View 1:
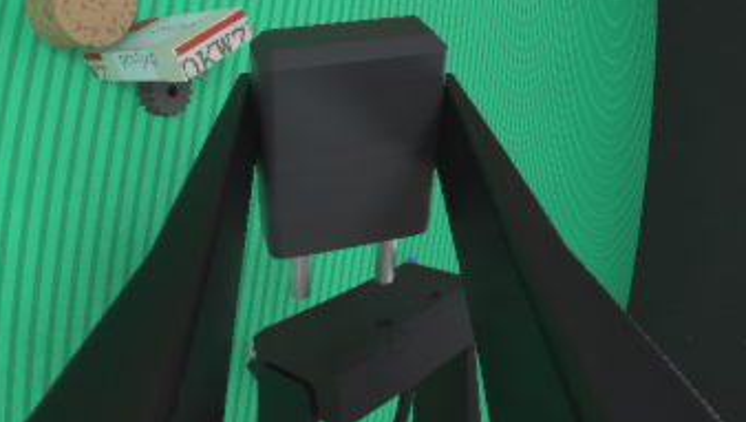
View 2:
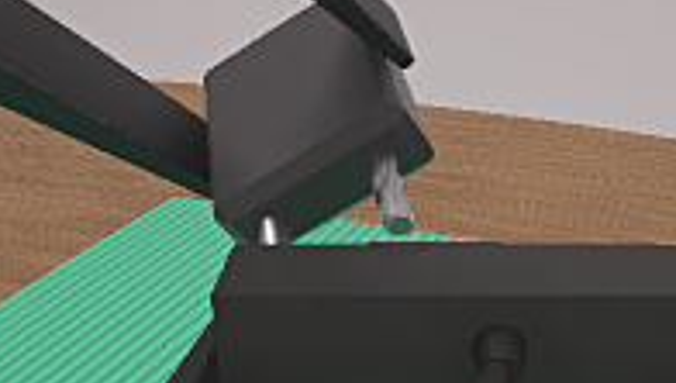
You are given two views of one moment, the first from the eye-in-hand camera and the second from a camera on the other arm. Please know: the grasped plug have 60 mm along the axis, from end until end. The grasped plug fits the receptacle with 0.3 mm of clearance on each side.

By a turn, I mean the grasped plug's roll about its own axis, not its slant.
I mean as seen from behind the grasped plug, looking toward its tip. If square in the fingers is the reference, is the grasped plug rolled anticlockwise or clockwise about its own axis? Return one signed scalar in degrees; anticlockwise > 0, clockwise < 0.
14.7

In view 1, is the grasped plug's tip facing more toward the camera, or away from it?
Away

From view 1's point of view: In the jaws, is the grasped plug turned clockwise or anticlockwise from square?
Anticlockwise

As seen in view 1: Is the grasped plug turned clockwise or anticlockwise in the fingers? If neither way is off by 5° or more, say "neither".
Anticlockwise
